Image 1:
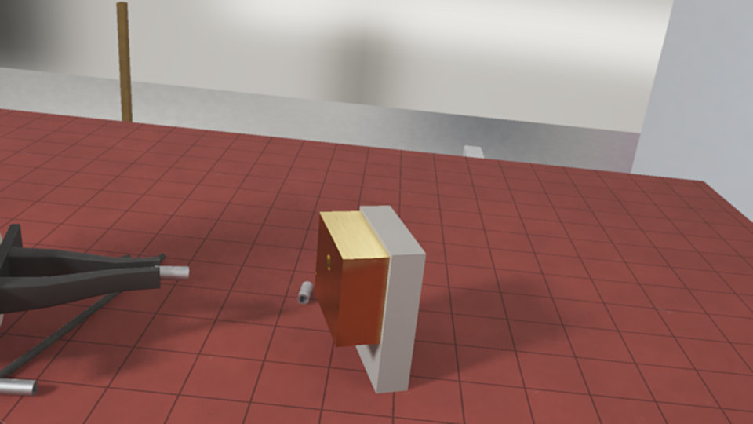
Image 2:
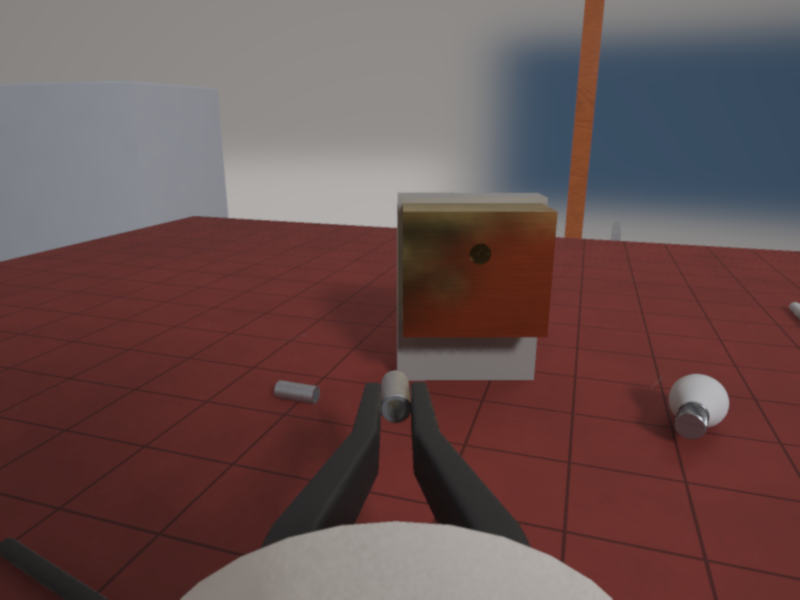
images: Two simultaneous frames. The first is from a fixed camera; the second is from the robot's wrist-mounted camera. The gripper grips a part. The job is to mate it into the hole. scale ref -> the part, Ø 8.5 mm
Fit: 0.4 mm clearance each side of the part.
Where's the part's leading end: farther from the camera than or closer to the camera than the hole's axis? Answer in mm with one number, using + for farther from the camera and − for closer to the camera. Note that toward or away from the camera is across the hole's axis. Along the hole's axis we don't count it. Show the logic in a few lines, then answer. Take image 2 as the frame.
Image 2: tip at (394, 383), hole at (480, 254)
Image 1: tip at (188, 273), hole at (328, 262)
Let g be the gap along the axis, d the offset away from image 2's camera, and s the offset to the right in image 2
s ≈ -41.7 mm
In image 2 it looks 19.7 mm out along the axis: 0.26 g + 0.92 d + 0.31 s = 19.7
In image 1 it looks 87.8 mm out along the axis: 0.98 g + 0.05 d - 0.21 s = 87.8
Solving: g = 80.0 mm, d = 12.9 mm
So: +12.9
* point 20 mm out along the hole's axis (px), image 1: (295, 263)
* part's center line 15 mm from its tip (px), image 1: (163, 273)
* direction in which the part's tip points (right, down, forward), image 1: [0.94, 0.05, 0.33]
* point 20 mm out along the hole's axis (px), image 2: (487, 265)
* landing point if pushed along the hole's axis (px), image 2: (395, 304)
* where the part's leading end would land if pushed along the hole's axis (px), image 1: (314, 268)
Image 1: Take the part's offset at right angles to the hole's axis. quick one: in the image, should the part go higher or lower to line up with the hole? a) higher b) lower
a
